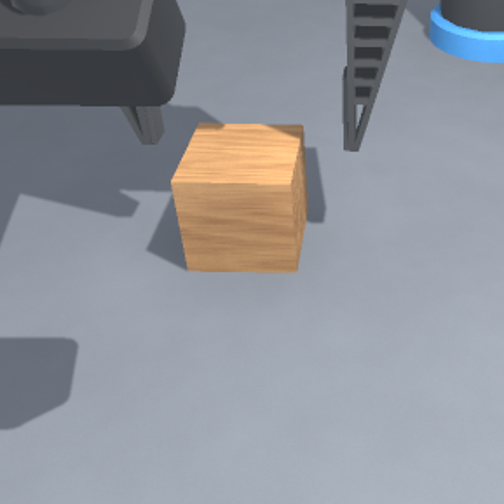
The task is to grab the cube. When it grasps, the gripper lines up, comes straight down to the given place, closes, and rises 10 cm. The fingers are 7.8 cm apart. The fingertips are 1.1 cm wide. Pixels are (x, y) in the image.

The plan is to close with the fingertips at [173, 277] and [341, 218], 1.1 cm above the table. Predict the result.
It slips out of the fingers as they lift.
